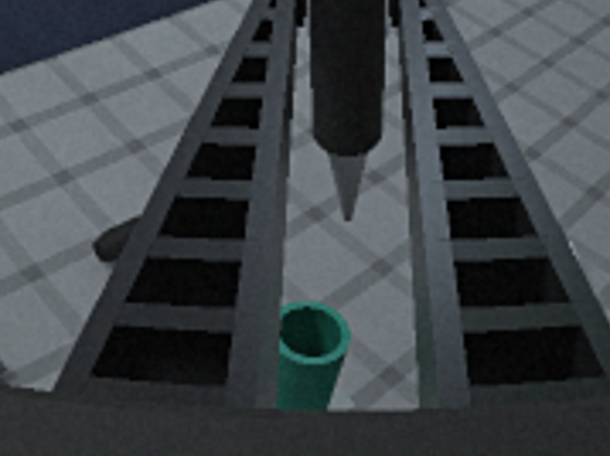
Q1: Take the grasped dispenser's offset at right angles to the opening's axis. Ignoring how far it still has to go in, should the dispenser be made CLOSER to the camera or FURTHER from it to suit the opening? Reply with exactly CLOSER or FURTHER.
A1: CLOSER
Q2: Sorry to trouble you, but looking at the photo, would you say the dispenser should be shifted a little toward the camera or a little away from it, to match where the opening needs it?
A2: toward
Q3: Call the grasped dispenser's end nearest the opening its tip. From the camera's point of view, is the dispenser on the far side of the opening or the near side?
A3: The far side
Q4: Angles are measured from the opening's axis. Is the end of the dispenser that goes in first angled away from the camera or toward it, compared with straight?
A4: away
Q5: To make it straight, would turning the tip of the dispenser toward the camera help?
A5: Yes
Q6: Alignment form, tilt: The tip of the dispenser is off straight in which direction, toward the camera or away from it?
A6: The tip is off straight by 6° away from the camera.
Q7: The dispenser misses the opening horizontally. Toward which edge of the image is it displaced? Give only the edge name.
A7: right
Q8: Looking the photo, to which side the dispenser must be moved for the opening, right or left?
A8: Left
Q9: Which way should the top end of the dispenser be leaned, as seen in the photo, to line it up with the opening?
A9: Right
